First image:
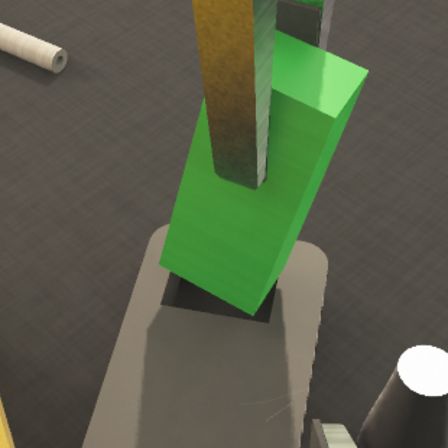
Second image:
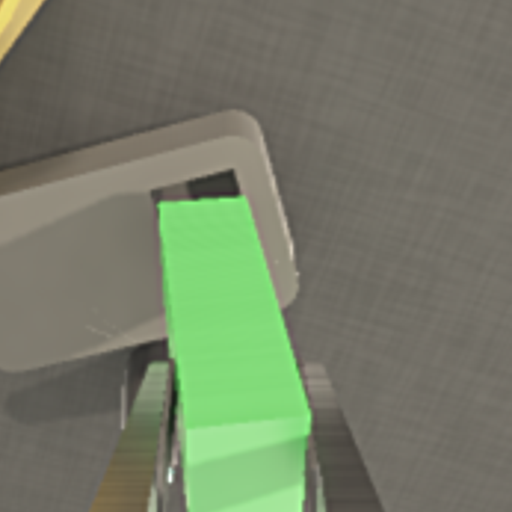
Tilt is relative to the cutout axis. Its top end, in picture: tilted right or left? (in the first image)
right
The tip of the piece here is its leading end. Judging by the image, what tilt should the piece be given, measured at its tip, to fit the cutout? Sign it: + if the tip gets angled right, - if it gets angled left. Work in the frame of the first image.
13.0°
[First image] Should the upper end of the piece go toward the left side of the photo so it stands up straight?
Yes
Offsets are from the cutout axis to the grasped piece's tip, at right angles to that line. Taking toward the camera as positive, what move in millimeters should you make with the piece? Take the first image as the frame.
-1 mm
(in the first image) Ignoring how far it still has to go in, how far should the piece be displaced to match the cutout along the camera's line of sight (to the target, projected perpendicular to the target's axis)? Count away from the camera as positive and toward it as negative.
+1 mm
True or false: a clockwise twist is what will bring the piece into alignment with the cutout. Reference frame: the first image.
False
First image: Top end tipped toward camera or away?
away
